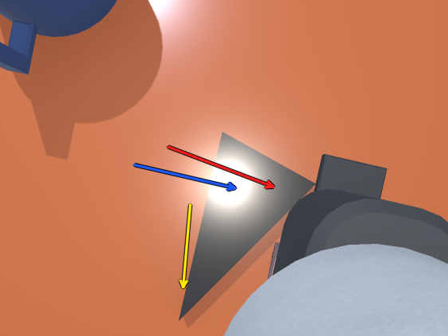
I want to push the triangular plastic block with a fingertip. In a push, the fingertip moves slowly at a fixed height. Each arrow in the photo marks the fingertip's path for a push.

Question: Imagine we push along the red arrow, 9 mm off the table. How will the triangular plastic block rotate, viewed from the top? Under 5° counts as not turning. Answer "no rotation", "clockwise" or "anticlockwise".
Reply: clockwise
